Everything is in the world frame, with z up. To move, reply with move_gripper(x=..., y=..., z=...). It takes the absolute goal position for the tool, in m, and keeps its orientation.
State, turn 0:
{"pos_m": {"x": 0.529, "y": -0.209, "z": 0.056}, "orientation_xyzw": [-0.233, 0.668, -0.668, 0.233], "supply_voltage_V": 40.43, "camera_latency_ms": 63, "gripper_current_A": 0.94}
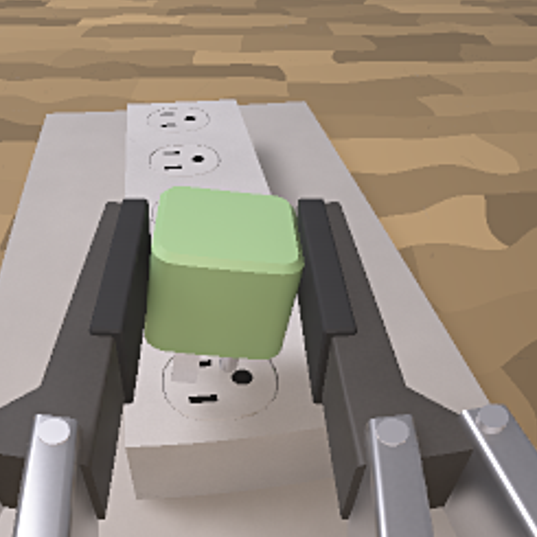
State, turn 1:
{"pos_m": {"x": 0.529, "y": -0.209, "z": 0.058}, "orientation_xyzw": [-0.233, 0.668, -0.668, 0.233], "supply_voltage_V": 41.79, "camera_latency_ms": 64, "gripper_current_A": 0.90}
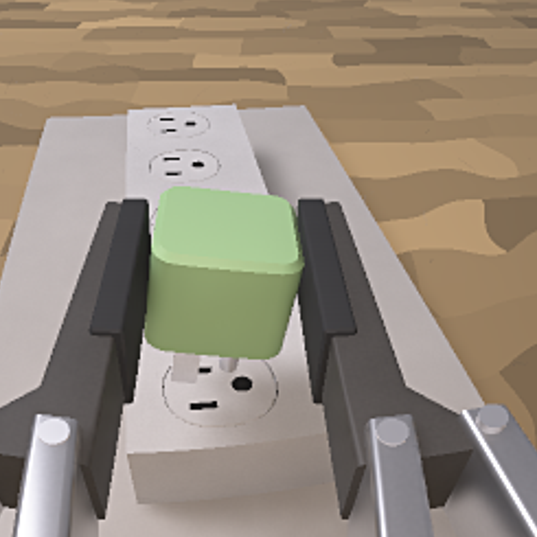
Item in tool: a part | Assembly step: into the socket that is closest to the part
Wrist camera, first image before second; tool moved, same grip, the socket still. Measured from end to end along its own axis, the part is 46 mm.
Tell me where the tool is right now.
{"x": 0.529, "y": -0.209, "z": 0.058}
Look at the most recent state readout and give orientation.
[-0.233, 0.668, -0.668, 0.233]
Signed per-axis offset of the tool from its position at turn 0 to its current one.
{"x": 0.000, "y": 0.000, "z": 0.002}
